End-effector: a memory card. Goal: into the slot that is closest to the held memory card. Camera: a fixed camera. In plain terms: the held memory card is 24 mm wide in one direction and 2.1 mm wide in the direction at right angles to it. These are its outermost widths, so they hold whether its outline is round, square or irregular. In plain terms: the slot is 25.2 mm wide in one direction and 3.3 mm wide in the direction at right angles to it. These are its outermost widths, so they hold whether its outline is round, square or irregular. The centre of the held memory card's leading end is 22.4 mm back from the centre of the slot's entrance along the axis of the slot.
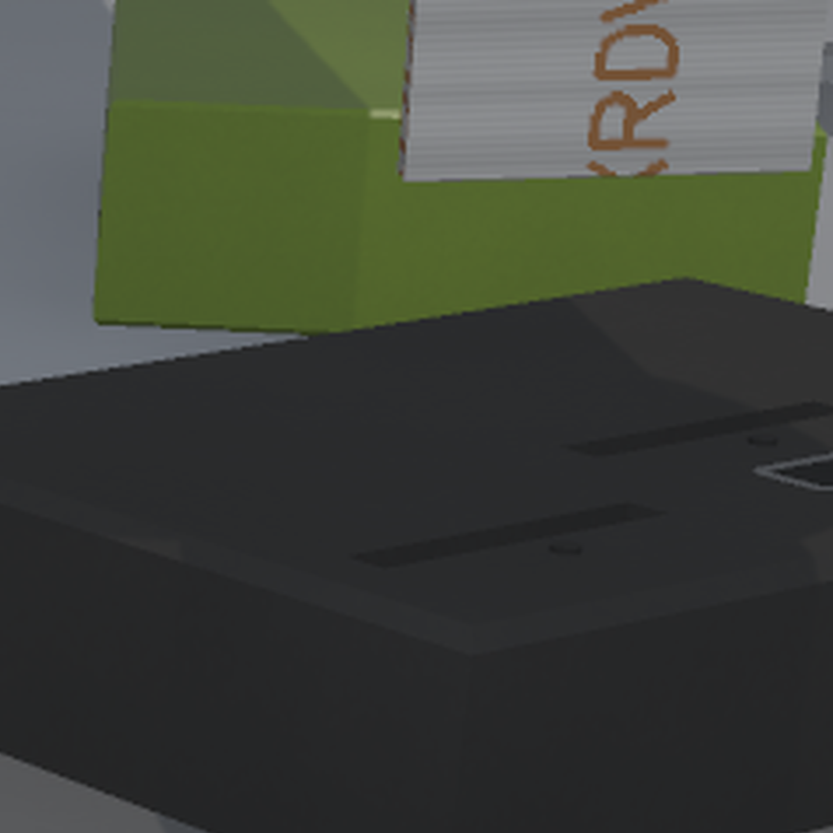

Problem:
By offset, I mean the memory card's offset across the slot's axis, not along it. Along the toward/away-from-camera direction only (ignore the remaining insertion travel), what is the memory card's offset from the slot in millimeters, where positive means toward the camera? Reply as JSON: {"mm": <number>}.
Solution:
{"mm": -1.7}

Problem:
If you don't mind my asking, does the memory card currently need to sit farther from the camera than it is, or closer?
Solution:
closer

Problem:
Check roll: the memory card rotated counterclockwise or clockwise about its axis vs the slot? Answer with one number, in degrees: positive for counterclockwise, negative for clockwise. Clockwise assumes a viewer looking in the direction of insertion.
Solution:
-35.6

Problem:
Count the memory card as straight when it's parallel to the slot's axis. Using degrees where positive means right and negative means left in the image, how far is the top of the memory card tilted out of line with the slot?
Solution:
-1.7°

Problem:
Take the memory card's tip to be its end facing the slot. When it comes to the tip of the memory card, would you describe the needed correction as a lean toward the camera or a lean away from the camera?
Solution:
Toward

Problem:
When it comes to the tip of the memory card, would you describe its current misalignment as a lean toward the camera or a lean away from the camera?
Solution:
Away

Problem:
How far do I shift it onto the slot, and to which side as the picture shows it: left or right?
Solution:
2.9 mm to the left

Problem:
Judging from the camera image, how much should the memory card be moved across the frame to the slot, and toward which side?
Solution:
2.9 mm toward the left

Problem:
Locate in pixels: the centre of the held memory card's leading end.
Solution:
[602, 173]

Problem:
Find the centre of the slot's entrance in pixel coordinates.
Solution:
[509, 534]

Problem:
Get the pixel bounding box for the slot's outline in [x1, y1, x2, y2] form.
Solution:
[344, 502, 669, 568]

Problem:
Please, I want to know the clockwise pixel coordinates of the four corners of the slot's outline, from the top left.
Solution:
[344, 556], [628, 502], [669, 513], [384, 568]

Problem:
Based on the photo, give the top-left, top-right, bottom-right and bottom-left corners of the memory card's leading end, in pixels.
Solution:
[397, 174], [801, 163], [810, 172], [403, 183]

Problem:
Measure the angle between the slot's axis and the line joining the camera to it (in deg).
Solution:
75.6

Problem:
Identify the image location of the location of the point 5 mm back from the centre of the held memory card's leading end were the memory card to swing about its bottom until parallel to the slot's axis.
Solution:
[612, 90]
